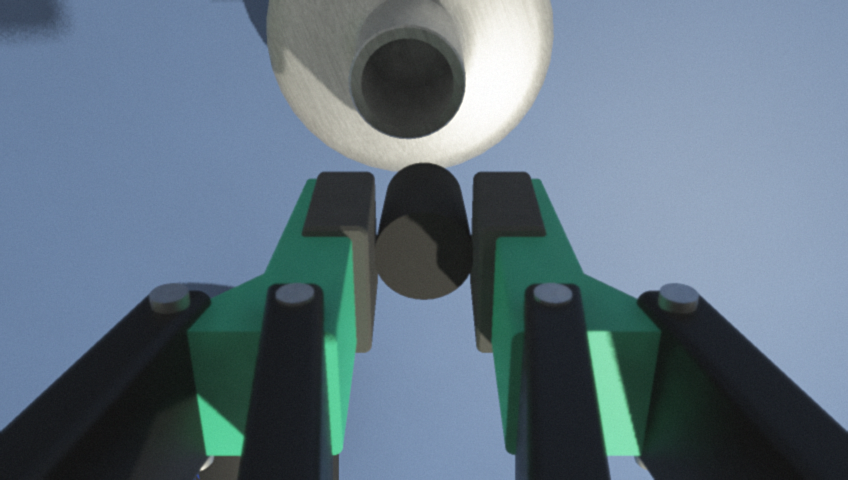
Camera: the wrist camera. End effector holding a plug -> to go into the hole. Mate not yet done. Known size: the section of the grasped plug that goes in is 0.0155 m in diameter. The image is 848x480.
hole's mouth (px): (407, 84)
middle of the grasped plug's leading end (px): (423, 197)
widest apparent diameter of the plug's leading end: 76 px
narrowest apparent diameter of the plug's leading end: 68 px
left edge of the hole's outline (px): (361, 83)
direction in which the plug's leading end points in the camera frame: [0.00, -0.47, 0.88]
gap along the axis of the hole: 1.1 mm
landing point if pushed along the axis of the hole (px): (423, 195)
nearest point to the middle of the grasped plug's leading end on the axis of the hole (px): (407, 86)
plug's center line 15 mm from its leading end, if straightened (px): (423, 234)
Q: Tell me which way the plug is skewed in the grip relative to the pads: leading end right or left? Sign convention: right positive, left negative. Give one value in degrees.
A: 0
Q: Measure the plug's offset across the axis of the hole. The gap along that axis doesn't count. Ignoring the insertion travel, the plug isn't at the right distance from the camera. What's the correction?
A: Bring it closer to the camera.
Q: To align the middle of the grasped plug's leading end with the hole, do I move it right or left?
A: left
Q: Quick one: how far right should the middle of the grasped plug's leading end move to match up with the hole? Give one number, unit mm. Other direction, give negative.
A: -3.5
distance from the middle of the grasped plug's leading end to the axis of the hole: 21.8 mm
